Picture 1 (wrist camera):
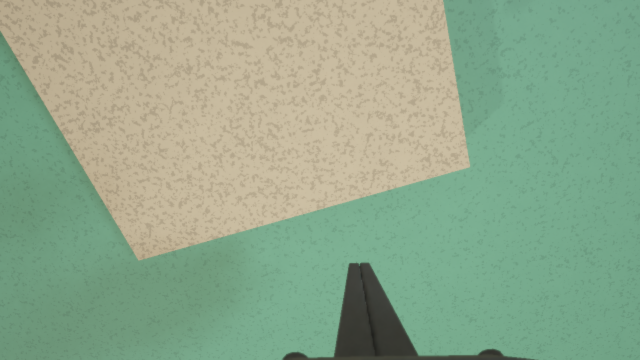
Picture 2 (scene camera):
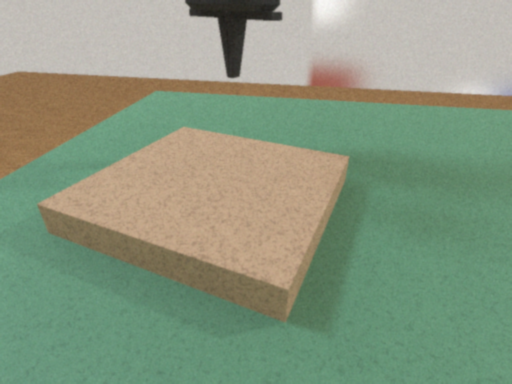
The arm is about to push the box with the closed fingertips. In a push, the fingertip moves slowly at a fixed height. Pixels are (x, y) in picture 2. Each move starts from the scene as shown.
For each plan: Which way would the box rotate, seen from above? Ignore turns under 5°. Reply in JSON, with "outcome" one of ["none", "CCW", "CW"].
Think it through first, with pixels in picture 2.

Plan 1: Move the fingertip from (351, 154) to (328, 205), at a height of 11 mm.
Center of mass: (216, 190)
Looking along the push, its line passes 85 mm left of the center of mass.
Pushing on the left turns it clockwise.
Answer: {"outcome": "CW"}

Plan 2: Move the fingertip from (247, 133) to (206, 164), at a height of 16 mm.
Center of mass: (216, 190)
Looking along the push, its line passes 27 mm right of the center of mass.
Pushing on the right turns it counterclockwise.
Answer: {"outcome": "CCW"}

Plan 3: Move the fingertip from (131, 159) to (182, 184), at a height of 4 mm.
Center of mass: (216, 190)
Looking along the push, its line passes 3 mm right of the center of mass.
That leaves almost no lever to turn it.
Answer: {"outcome": "none"}

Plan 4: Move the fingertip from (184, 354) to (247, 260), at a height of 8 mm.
Center of mass: (216, 190)
Looking along the push, its line passes 54 mm right of the center of mass.
Pushing on the right turns it counterclockwise.
Answer: {"outcome": "CCW"}

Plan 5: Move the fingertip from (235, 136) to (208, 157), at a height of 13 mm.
Center of mass: (216, 190)
Looking along the push, its line passes 35 mm right of the center of mass.
Pushing on the right turns it counterclockwise.
Answer: {"outcome": "CCW"}
